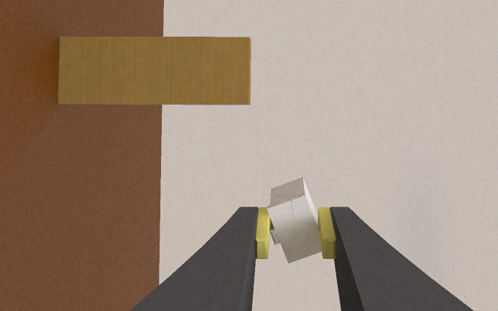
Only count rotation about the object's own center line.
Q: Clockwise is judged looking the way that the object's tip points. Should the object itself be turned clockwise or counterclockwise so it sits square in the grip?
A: Clockwise
